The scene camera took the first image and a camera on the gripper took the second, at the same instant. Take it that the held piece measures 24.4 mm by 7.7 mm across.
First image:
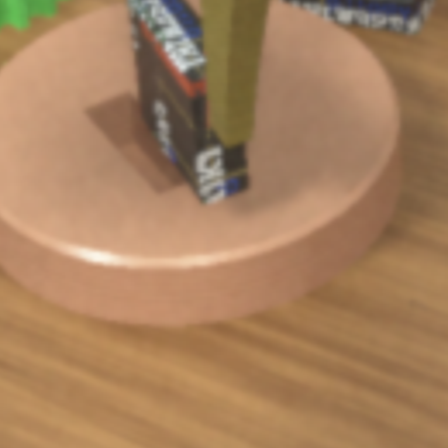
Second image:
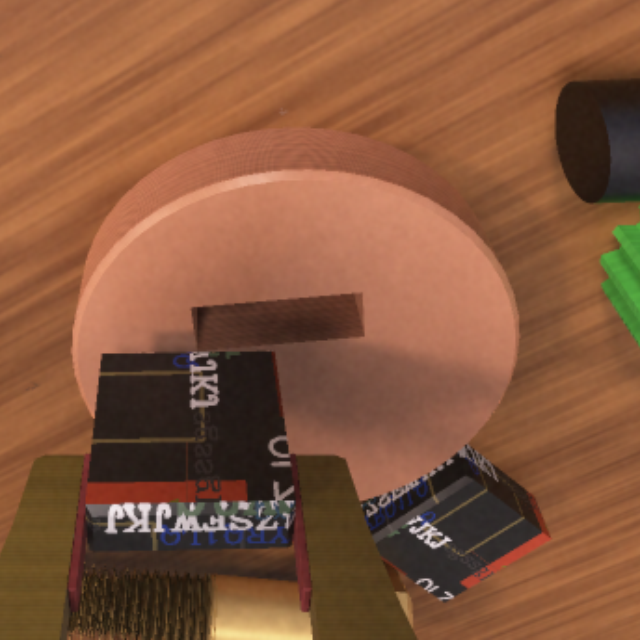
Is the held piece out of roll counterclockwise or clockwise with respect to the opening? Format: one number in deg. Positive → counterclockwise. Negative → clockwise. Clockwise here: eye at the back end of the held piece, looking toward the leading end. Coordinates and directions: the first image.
-7

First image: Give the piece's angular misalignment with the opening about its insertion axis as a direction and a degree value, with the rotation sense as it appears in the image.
clockwise 7 deg
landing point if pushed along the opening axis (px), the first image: (197, 183)
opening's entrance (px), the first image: (143, 141)
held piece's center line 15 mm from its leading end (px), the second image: (189, 466)
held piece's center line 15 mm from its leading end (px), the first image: (186, 73)
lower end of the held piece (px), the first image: (194, 156)
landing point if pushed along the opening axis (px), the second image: (188, 340)
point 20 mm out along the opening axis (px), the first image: (132, 34)
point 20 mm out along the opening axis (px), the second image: (293, 446)

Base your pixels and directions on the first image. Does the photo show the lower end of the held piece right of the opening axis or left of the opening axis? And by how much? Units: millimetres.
right, 7.6 mm

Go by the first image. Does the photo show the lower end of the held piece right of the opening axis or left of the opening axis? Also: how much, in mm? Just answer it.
right, 7.6 mm

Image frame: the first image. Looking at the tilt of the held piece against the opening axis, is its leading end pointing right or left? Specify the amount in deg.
right, 1°

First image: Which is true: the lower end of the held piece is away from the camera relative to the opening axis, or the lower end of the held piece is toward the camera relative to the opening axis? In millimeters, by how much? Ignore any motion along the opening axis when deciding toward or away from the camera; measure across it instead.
toward, 11.5 mm

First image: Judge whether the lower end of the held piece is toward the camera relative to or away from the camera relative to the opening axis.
toward
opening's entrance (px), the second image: (278, 322)
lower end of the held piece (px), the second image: (188, 368)
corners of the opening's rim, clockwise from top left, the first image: (81, 110), (129, 90), (207, 174), (158, 195)

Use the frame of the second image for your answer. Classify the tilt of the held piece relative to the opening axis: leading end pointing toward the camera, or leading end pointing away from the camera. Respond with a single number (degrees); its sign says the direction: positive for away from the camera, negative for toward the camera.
0

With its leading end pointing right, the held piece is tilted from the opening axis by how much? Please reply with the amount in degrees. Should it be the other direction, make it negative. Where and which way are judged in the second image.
-1
